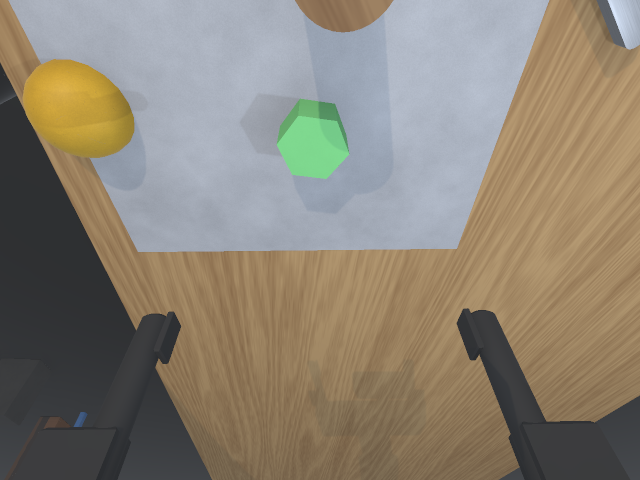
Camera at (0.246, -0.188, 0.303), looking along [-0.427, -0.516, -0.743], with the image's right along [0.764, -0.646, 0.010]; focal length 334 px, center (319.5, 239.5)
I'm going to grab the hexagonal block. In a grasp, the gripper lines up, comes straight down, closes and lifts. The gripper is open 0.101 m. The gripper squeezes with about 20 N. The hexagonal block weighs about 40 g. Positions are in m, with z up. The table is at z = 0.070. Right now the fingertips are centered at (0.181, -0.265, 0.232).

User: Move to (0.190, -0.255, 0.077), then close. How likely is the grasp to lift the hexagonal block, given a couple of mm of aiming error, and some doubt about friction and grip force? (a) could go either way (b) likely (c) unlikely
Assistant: a

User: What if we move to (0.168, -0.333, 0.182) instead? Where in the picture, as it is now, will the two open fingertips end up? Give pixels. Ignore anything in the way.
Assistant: (289, 306) and (459, 304)

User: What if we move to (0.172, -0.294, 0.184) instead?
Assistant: (242, 271) and (435, 269)

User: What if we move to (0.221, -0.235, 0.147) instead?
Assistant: (228, 96) and (452, 95)

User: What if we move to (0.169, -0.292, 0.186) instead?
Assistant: (236, 275) and (431, 273)
